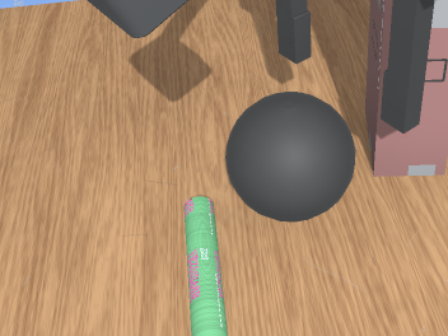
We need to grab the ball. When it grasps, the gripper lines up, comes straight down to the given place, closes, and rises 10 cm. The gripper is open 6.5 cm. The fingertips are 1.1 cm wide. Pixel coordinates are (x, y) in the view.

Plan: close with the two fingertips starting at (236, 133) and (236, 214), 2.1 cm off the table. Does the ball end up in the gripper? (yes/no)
no
